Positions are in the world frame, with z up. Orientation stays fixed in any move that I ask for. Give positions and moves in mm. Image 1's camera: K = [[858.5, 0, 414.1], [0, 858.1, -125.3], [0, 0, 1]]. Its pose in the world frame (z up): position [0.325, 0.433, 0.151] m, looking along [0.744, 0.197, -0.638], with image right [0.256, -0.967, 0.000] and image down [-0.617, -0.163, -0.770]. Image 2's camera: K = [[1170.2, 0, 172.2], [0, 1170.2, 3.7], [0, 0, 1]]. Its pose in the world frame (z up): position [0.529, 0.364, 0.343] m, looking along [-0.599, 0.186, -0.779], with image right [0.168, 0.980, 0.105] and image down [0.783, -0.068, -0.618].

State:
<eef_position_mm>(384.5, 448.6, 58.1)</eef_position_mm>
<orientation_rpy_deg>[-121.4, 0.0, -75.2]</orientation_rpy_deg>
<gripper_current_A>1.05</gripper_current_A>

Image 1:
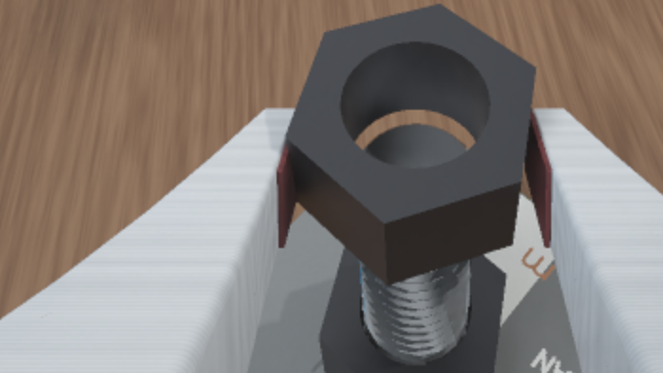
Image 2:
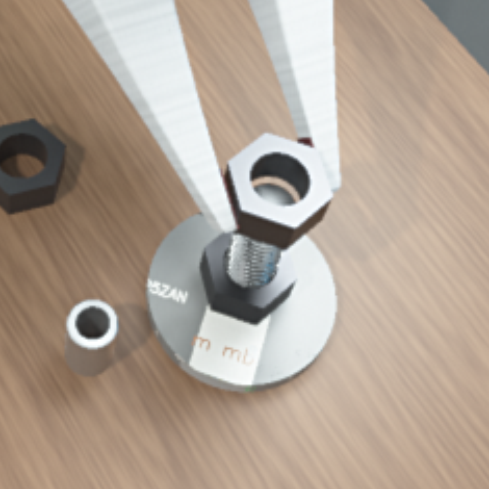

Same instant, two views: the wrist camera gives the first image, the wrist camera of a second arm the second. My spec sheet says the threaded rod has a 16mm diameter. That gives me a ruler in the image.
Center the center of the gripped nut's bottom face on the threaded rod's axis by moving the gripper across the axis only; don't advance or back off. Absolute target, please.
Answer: (384.5, 448.6, 58.1)

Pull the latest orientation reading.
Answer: [-121.4, 0.0, -75.2]

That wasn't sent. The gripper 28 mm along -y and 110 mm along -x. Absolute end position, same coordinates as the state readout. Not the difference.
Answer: (274.5, 420.6, 58.1)
